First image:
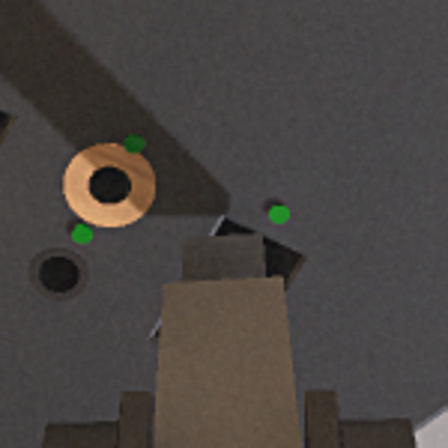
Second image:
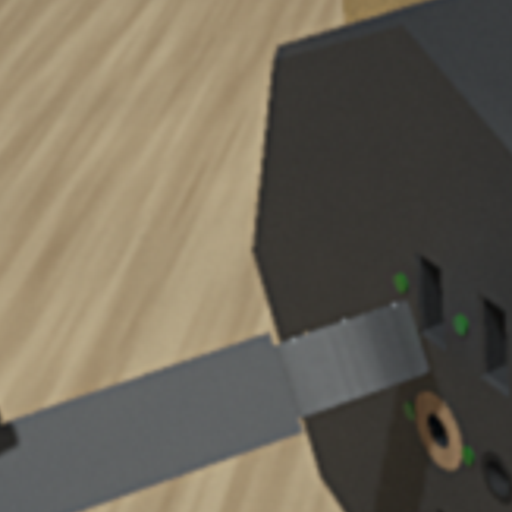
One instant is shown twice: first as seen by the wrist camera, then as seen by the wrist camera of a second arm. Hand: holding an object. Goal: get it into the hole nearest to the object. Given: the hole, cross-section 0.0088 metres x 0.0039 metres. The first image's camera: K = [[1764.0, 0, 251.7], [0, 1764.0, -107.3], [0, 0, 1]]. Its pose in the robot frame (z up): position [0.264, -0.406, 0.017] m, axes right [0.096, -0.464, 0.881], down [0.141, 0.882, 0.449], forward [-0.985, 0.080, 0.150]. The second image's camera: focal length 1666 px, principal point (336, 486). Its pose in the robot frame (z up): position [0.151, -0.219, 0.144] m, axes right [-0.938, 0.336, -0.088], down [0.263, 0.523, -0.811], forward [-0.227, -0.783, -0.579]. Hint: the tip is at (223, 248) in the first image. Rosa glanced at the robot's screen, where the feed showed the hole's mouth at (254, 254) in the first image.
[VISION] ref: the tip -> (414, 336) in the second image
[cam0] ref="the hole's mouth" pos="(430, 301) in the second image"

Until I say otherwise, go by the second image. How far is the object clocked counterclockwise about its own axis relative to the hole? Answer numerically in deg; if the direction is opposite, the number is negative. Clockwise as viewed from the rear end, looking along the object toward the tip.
31

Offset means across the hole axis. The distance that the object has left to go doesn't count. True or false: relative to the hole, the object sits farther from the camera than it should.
True

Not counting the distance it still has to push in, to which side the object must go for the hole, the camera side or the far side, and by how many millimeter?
To the camera side, 2.1 mm.

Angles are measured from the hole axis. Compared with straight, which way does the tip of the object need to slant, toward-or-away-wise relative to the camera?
Away from the camera

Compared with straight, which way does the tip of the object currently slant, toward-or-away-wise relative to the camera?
Toward the camera

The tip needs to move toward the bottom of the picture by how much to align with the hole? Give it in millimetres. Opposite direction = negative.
-2.8

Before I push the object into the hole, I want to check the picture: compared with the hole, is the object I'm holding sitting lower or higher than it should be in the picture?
lower

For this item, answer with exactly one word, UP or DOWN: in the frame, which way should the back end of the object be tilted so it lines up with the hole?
DOWN
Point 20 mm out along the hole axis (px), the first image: (255, 368)
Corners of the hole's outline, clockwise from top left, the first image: (224, 219), (302, 257), (283, 288), (205, 251)
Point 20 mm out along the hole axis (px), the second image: (261, 366)
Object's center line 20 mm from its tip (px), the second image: (236, 398)
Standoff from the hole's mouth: 2.1 mm
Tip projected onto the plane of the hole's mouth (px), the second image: (431, 330)
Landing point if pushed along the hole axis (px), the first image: (223, 238)
